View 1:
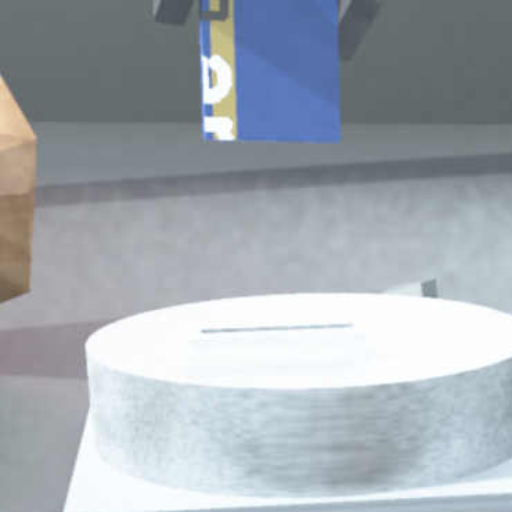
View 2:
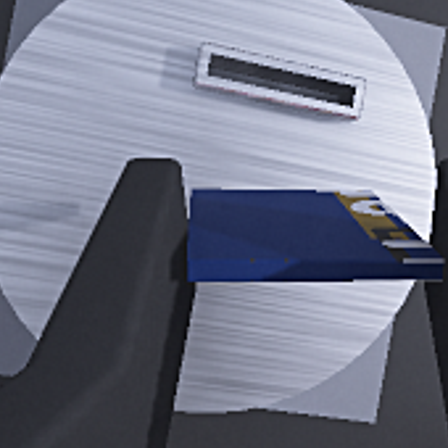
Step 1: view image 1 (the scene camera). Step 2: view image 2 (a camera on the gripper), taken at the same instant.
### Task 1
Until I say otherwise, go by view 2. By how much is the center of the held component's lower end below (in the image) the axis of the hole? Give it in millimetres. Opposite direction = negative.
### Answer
20.0
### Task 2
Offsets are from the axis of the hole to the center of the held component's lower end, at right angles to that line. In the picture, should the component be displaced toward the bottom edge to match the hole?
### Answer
No
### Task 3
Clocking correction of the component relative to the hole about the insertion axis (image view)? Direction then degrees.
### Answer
CW 10 deg
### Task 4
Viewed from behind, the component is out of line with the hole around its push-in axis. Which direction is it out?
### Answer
Counterclockwise
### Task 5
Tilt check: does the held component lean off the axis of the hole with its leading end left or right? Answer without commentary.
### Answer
Right
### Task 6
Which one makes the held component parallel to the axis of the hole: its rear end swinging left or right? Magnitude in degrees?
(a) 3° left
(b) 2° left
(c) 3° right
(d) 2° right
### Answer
c
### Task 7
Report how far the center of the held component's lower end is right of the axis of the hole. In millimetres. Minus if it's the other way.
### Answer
-5.1
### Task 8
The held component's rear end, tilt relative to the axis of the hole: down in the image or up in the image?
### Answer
Down
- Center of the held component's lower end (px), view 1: [272, 141]
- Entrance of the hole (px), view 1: [277, 328]
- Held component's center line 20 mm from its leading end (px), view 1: [269, 23]
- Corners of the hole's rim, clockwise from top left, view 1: [200, 329], [352, 323], [355, 327], [200, 333]
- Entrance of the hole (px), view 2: [283, 80]
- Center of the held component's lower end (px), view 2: [282, 197]
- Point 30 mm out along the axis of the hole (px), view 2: [321, 45]
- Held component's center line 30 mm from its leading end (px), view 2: [316, 264]
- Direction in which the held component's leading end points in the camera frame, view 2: [-0.15, -0.23, 0.96]
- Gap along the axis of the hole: 28.8 mm
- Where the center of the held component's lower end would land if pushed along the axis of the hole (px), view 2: [253, 197]
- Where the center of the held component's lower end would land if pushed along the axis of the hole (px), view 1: [278, 305]
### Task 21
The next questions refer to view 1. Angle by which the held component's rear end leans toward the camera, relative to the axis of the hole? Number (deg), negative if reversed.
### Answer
-13
